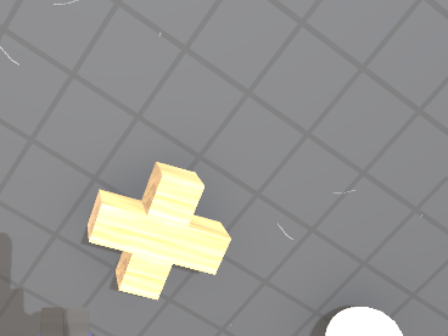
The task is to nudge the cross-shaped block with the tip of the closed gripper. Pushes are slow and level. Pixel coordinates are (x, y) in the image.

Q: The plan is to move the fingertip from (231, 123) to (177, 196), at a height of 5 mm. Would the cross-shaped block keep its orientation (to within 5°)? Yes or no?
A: Yes
